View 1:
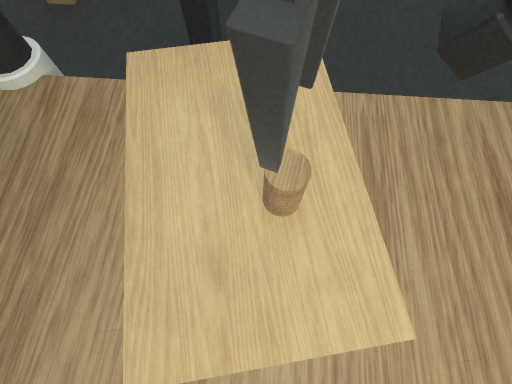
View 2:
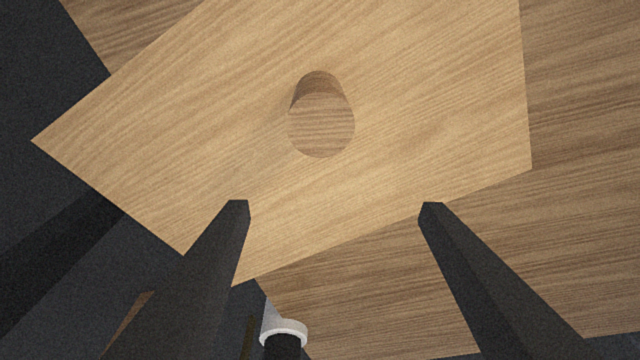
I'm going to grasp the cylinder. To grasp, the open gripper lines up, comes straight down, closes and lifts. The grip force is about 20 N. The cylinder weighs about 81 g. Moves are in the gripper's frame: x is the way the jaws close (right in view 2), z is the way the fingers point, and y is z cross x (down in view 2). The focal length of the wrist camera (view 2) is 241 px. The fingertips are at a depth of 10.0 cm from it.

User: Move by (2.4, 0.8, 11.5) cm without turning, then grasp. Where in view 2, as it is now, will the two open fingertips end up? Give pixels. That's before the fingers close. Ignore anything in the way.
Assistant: (311, 127) and (395, 129)

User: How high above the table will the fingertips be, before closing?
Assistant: 4.3 cm

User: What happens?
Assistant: A finger hits the cylinder on the way in.

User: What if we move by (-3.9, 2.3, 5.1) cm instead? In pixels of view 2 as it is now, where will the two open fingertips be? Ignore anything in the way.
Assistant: (209, 183) and (321, 185)

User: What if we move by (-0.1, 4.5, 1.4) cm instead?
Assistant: (264, 256) and (389, 256)

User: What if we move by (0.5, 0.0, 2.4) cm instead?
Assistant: (270, 178) and (412, 180)

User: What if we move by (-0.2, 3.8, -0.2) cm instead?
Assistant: (255, 271) and (398, 272)
